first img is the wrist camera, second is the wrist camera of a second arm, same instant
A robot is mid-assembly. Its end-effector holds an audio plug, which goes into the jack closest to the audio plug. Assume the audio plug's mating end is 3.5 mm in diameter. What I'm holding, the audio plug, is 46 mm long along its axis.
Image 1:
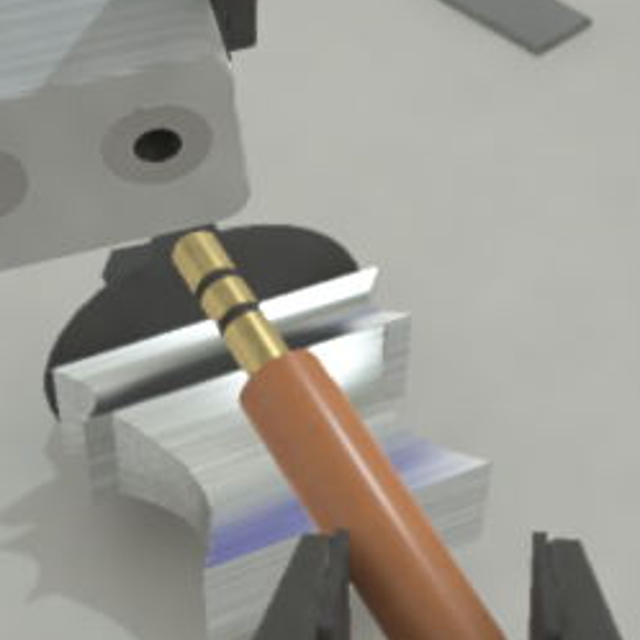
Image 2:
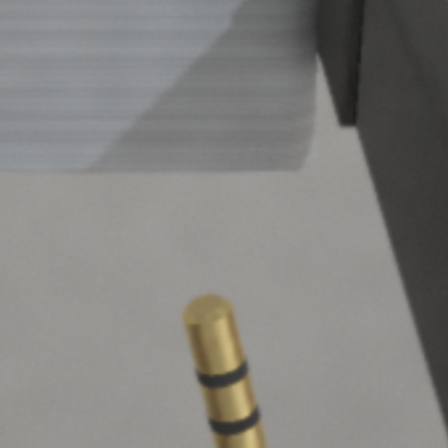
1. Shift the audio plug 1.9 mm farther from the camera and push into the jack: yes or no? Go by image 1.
No. Tilt the audio plug's tail end 14° left, pivoting on its tip. Then make that move, and push it straight in.
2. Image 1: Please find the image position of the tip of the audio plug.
(191, 244)
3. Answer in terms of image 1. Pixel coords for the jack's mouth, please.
(157, 145)
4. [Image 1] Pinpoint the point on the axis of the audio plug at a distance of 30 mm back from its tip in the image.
(394, 558)
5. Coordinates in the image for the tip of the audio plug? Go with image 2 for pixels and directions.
(205, 303)
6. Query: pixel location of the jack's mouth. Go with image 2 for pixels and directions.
(201, 126)
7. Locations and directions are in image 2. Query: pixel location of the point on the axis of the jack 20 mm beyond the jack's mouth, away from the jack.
(196, 403)
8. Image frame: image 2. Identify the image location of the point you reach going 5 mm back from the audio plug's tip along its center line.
(222, 370)
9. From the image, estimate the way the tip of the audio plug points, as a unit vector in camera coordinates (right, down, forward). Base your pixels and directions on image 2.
[-0.24, -0.95, -0.17]
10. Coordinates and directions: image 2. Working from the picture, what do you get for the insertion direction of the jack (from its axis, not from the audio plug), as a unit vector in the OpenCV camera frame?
[0.00, -0.98, -0.17]
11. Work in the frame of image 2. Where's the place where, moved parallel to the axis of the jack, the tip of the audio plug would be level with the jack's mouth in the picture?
(208, 136)
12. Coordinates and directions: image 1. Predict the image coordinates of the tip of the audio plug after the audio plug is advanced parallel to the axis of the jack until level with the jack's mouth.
(158, 127)
